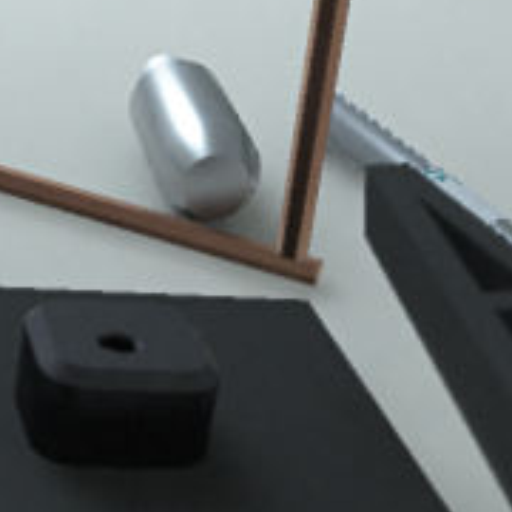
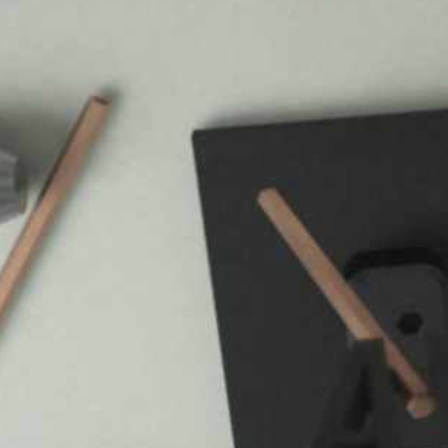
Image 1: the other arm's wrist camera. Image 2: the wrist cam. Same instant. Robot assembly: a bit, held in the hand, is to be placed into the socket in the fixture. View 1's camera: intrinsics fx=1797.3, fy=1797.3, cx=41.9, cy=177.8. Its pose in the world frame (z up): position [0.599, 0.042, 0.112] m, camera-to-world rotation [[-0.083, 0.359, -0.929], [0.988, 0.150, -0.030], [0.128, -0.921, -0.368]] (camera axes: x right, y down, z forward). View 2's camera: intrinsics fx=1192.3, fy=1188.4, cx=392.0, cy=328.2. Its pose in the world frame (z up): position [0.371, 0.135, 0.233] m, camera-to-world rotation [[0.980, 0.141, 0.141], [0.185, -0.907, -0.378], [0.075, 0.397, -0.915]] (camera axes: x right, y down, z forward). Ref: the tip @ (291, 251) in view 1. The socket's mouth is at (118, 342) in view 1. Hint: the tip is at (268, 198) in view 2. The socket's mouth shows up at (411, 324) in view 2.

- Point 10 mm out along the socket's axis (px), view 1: (131, 265)
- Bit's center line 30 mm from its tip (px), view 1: (320, 71)
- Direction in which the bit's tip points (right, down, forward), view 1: [-0.03, 0.76, 0.65]
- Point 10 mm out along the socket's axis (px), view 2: (415, 345)
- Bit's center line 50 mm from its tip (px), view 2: (364, 326)
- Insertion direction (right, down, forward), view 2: [-0.07, -0.40, 0.91]
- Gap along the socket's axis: 1.6 mm
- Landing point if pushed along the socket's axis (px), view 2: (268, 195)
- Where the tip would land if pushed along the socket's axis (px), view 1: (289, 262)
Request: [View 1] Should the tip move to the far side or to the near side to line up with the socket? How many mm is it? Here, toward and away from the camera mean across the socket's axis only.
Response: Near side, 33.1 mm
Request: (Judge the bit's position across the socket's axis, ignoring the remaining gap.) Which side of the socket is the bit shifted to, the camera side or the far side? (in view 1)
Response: The far side, 33.1 mm.
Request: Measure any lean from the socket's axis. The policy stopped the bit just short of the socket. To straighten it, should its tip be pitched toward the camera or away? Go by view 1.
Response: Its tip should be pitched toward the camera.
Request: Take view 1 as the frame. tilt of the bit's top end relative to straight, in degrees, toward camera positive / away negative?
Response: +19°
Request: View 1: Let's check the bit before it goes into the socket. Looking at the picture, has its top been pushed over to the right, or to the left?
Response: Left
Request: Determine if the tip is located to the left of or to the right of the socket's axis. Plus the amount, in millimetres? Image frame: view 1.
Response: Right, 19.2 mm
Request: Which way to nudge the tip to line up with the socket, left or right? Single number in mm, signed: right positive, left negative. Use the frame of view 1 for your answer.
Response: -19.2
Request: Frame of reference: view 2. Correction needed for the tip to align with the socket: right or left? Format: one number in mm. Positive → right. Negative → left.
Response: 24.6
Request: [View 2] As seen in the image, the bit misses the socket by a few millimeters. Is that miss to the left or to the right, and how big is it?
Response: To the left, 24.6 mm
